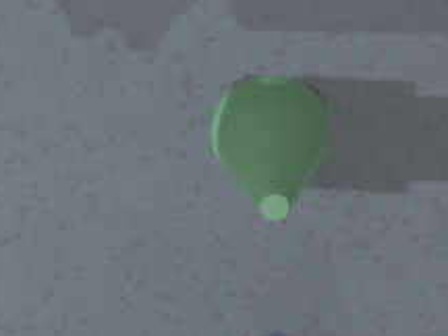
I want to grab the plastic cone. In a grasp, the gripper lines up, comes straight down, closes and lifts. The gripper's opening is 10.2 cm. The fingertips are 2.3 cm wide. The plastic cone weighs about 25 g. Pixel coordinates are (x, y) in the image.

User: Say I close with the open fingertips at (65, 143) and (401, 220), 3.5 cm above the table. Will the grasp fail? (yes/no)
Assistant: no
